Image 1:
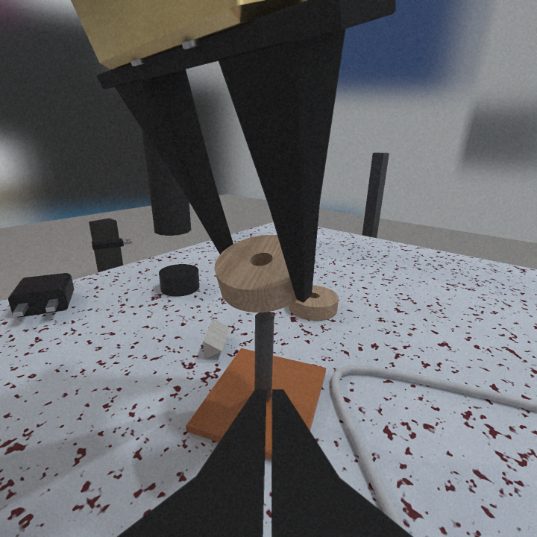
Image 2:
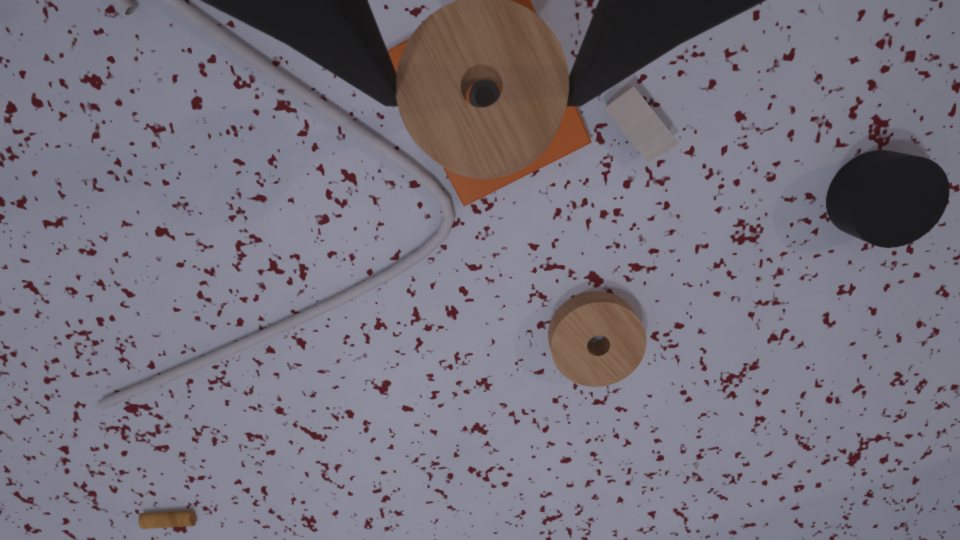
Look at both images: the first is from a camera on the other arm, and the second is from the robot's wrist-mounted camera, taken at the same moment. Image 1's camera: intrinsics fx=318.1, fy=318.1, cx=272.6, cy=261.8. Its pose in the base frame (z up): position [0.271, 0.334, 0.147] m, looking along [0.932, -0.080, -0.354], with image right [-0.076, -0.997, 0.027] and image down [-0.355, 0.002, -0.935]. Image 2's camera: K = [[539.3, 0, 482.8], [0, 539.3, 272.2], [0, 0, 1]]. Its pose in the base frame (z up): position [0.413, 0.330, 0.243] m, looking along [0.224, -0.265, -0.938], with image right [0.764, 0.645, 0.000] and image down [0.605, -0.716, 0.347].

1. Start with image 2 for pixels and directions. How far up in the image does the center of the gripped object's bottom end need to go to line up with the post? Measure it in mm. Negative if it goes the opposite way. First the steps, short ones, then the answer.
Leading end at (484, 98), post at (484, 96)
Gap along the axis ≈ 18.6 mm
Pushed straight on, it lands at (484, 96)
Its miss has a component of 0.2 px up in the image
Scale that way ≈ 3.3 px/mm
Offset = 0.2 / 3.3 = 0.1 mm
=> -0.1
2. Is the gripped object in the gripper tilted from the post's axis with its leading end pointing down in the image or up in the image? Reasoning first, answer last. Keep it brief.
Leading end at (484, 98)
10 mm back along its center line: (482, 89)
If it were straight, that would be at (485, 100)
The difference has a component of 10.8 px up in the image
At about 3.92 px/mm, that's 10.8 / 3.92 = 2.8 mm
Its tail end leans asin(2.8 / 10) = 16° that way, so its leading end points down in the image
=> Down
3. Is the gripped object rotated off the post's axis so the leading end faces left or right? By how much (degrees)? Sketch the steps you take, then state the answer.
Leading end at (484, 98)
10 mm back along its center line: (482, 89)
If it were straight, that would be at (485, 100)
The difference has a component of 2.6 px left
At about 3.72 px/mm, that's 2.6 / 3.72 = 0.7 mm
Its tail end leans asin(0.7 / 10) = 4° that way, so its leading end points right
=> Right, 4°
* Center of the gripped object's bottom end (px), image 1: (265, 281)
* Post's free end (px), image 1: (264, 313)
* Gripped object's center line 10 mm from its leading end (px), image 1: (262, 265)
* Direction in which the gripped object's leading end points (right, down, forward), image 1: [0.12, 0.81, 0.57]
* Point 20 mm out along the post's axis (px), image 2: (484, 99)
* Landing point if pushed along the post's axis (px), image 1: (264, 313)
